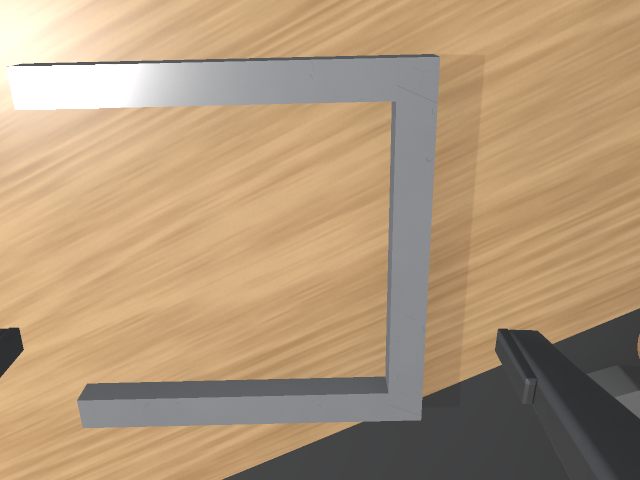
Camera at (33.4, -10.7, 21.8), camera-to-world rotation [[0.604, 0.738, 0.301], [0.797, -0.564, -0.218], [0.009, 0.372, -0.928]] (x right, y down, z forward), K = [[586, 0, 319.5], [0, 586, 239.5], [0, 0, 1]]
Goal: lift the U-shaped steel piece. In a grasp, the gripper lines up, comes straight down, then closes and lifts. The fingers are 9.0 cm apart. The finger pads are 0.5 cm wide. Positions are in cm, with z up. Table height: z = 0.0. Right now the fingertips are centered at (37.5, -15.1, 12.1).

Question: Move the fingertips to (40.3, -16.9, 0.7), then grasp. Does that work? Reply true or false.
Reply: false

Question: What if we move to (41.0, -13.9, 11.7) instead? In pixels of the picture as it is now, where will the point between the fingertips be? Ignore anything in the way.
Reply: (414, 412)

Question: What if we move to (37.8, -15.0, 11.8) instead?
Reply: (276, 340)

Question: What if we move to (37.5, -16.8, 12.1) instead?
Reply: (196, 381)
